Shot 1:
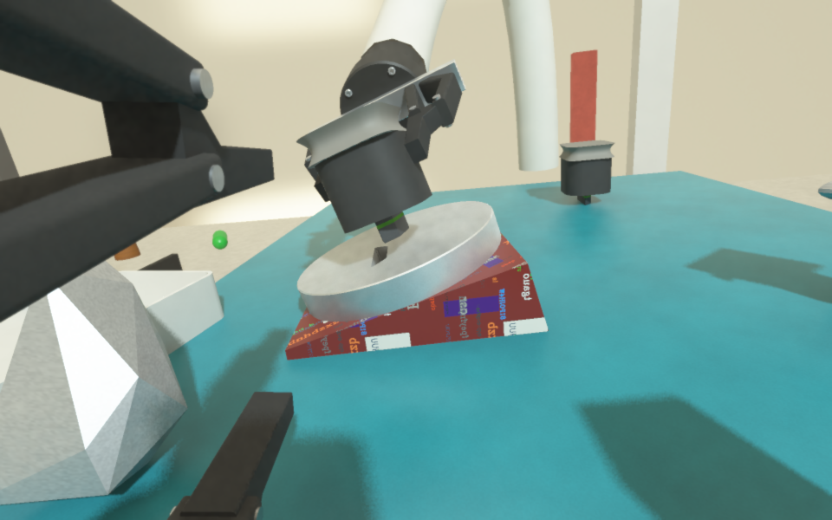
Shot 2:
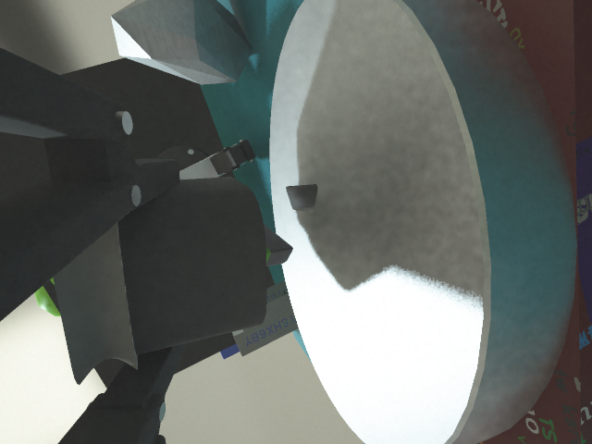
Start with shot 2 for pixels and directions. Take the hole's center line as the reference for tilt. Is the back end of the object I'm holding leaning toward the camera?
Yes.
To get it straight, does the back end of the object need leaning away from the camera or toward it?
Away from the camera
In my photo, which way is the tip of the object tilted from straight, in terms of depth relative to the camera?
Away from the camera
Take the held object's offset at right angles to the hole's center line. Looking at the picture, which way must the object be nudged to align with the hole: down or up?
Up
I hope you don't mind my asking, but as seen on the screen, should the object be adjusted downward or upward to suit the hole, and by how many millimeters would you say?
Upward, 14.6 mm
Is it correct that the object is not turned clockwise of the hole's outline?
No
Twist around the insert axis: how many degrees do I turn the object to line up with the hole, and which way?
12°, counterclockwise
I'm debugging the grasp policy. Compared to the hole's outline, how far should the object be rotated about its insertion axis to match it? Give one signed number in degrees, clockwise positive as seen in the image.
-12°
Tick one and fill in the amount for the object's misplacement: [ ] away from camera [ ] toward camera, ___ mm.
Away from camera, 10.2 mm
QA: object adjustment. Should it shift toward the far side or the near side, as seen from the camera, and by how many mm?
Near side, 10.2 mm
